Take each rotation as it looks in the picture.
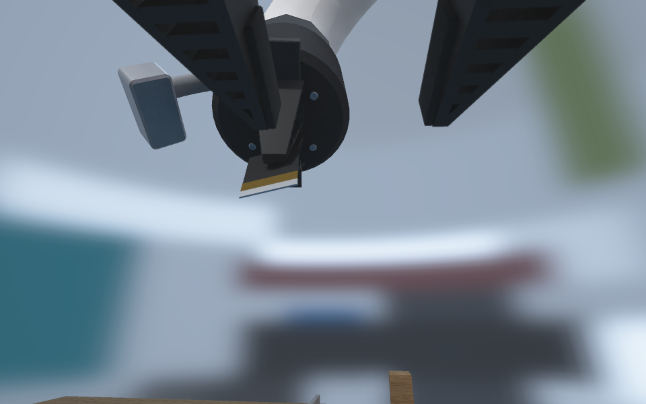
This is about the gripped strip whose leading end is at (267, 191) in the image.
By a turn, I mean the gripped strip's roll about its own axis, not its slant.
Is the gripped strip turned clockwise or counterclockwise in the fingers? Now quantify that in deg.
17 deg counterclockwise

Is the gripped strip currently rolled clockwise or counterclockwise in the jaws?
counterclockwise
